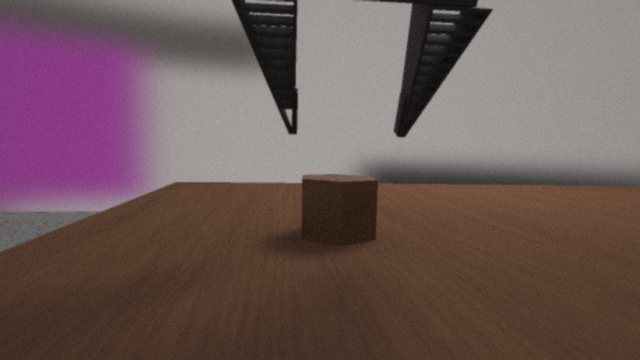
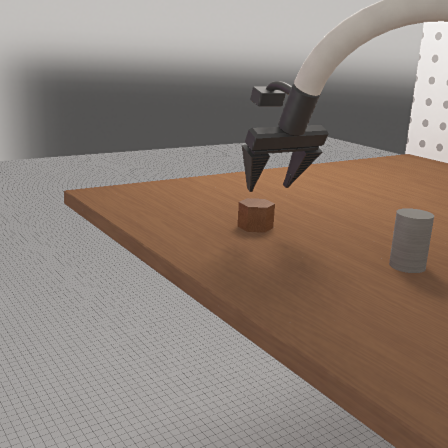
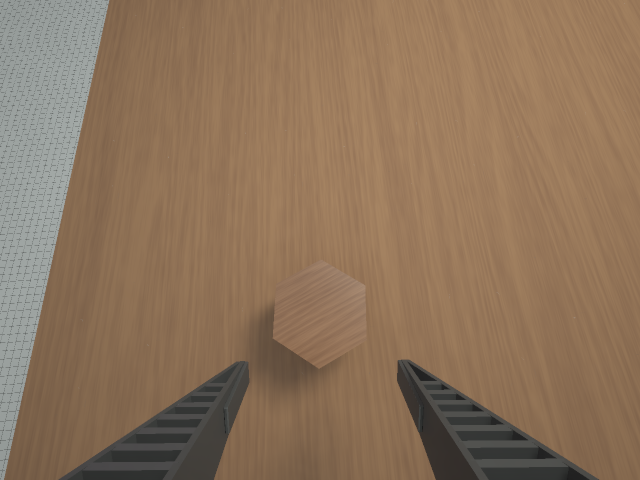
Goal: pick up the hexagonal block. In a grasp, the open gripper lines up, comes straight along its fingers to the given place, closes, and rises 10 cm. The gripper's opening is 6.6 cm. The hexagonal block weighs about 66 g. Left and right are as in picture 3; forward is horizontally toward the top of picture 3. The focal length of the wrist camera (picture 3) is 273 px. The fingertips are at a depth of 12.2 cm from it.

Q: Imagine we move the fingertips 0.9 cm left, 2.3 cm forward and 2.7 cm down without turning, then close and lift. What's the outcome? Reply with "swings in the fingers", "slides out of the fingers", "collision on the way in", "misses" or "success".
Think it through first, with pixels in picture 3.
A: Open fingertips: (247, 318) and (364, 317)
Their height above the table: 4.9 cm
Way in: clear.
Between the pads: nothing. They close 0.3 cm short of it.
Answer: misses

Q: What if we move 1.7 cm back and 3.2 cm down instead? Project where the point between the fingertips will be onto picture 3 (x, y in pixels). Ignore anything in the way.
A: (322, 394)

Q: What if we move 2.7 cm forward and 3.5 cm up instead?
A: (322, 303)

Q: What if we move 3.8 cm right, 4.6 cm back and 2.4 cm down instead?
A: (402, 466)

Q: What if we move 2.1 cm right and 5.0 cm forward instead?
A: (364, 260)
